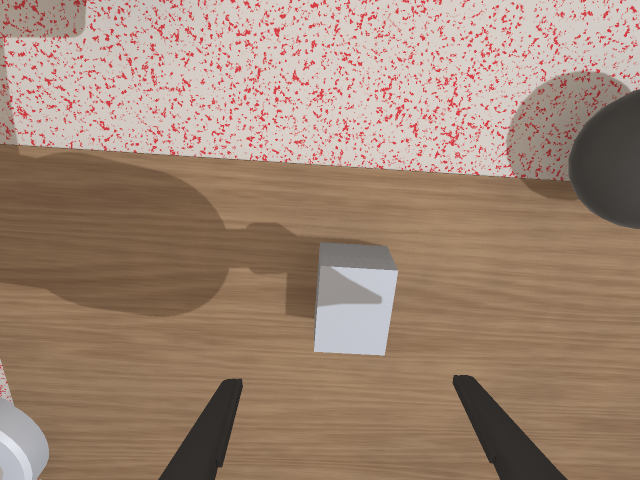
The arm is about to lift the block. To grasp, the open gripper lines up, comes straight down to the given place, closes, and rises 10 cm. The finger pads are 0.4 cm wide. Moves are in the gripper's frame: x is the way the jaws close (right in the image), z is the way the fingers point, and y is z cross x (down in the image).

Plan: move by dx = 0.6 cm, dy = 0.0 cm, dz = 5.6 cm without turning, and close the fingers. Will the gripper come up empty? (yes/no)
no

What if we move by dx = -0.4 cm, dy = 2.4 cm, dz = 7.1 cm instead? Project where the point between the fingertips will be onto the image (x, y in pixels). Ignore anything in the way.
[331, 327]

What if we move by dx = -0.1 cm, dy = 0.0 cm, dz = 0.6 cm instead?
[344, 370]

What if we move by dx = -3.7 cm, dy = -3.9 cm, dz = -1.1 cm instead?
[237, 311]

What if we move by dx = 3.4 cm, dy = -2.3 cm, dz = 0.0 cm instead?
[439, 330]
